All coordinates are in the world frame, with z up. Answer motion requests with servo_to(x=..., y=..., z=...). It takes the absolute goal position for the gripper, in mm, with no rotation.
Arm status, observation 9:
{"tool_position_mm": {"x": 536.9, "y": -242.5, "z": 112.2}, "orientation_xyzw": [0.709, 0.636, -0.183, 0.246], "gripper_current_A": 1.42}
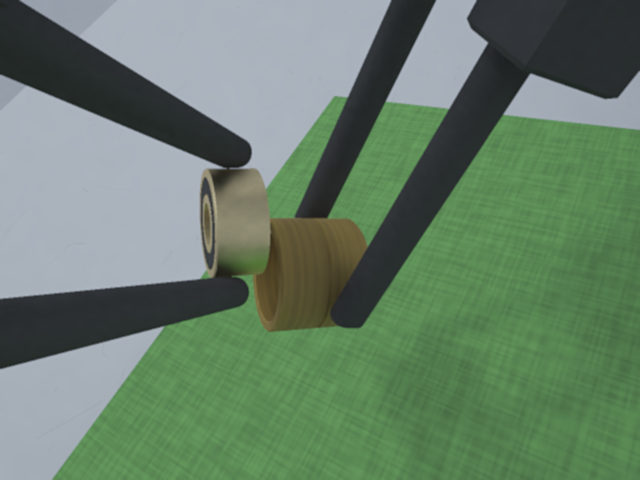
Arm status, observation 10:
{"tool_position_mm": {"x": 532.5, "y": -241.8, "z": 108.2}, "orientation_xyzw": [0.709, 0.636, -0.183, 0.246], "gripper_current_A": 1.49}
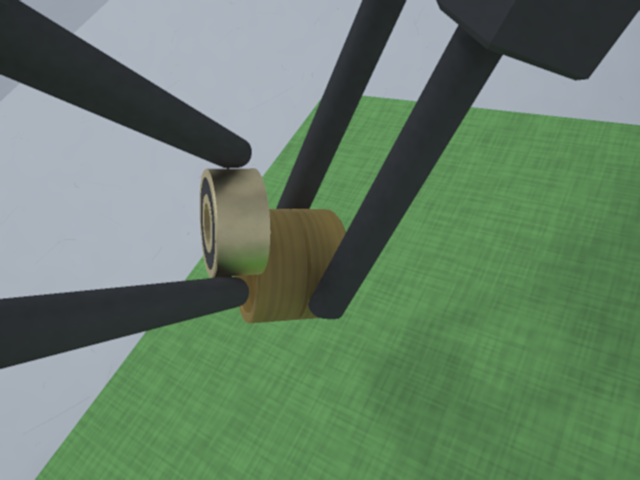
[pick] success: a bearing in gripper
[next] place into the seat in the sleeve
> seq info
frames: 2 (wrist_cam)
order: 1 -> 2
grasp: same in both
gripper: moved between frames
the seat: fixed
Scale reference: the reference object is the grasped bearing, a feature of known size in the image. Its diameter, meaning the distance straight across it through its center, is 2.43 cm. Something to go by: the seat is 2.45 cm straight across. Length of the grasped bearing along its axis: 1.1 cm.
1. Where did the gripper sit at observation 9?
{"x": 536.9, "y": -242.5, "z": 112.2}
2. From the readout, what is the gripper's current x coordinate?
532.5 mm
